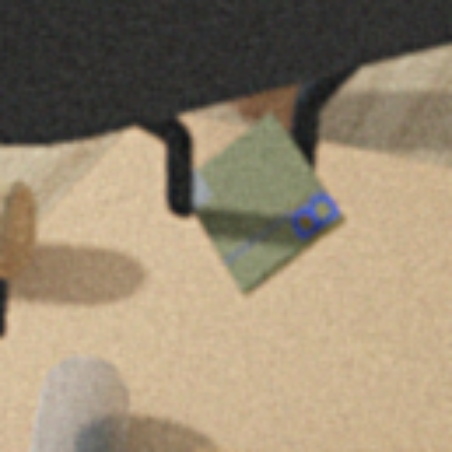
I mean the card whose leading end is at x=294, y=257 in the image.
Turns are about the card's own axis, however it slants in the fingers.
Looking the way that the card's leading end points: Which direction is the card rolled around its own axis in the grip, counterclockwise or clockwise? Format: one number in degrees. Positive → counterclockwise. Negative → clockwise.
-32
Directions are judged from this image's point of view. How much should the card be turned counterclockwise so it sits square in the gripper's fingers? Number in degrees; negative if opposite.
-32
